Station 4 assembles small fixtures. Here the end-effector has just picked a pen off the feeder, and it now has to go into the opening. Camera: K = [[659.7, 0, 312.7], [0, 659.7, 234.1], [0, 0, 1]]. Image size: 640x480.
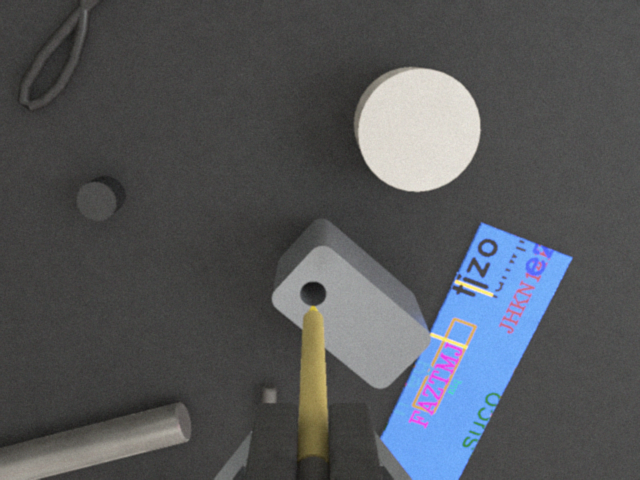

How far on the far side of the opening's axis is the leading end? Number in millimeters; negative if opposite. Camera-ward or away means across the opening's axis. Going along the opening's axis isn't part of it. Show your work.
Leading end at [313, 305], opening at [313, 293]
Gap along the axis ≈ 20.0 mm
Pushed straight in, it lands at [313, 286]
Its miss has a component of 7.0 px closer to the camera
Scale that way ≈ 2.33 px/mm
Offset = 7.0 / 2.33 = 3.0 mm
=> -3.0
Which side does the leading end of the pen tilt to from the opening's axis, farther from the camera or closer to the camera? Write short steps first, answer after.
Leading end at [313, 305]
50 mm back along its center line: [313, 361]
If it were straight, that would be at [312, 367]
The difference has a component of 5.5 px closer to the camera
At about 3.04 px/mm, that's 5.5 / 3.04 = 1.8 mm
Its back end leans asin(1.8 / 50) = 2° that way, so its leading end points farther from the camera
=> Farther
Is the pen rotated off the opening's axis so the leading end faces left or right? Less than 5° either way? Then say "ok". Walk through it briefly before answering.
Leading end at [313, 305]
50 mm back along its center line: [313, 361]
If it were straight, that would be at [312, 367]
The difference has a component of 0.6 px right
At about 3.33 px/mm, that's 0.6 / 3.33 = 0.2 mm
Its back end leans asin(0.2 / 50) = 0° that way
=> ok
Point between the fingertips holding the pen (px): [313, 435]
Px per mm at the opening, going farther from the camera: 2.3
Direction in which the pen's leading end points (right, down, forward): [0.00, -0.23, 0.97]
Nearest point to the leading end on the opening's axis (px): [313, 312]
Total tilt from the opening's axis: 2°
